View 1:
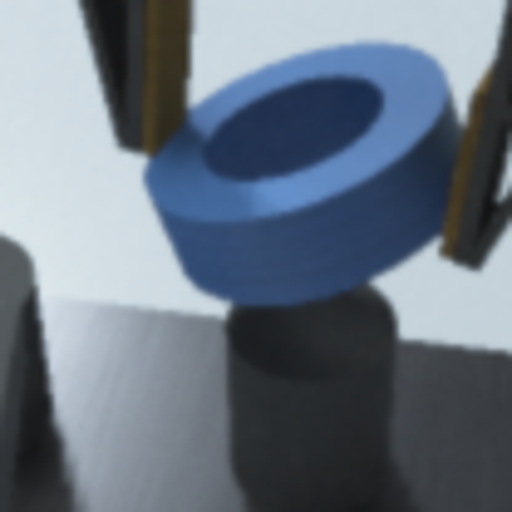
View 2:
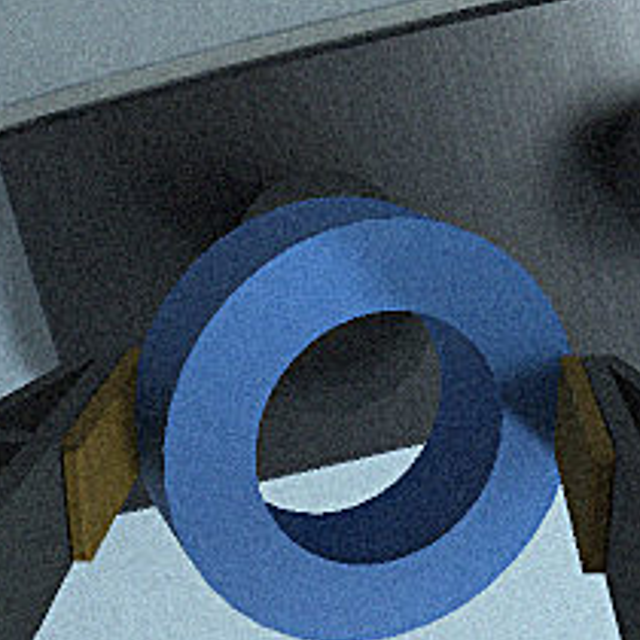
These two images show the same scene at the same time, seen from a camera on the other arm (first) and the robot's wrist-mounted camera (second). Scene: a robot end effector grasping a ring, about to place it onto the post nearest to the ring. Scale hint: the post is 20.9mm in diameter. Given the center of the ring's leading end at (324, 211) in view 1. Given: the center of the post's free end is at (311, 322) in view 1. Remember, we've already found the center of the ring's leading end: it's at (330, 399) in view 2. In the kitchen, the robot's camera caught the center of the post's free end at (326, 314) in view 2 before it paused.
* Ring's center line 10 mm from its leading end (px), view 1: (297, 139)
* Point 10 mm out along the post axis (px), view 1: (312, 258)
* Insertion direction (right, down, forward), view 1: [0.03, 0.74, 0.67]
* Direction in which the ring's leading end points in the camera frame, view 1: [0.34, 0.77, 0.53]
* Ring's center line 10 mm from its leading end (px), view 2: (375, 435)
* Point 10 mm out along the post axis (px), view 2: (328, 344)
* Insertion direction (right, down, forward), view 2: [-0.05, -0.32, 0.95]
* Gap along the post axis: 14.3 mm
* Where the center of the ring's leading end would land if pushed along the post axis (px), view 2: (327, 350)
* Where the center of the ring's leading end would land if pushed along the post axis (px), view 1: (322, 303)

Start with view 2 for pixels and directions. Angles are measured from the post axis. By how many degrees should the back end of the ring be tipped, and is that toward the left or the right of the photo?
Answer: 20°, toward the left.

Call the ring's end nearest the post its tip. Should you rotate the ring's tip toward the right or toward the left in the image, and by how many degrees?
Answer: Toward the right, 20°

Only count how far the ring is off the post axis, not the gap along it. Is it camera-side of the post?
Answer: No.

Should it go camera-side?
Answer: Yes.

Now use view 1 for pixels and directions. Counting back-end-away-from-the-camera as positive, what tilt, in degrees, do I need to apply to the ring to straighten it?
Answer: -6 degrees
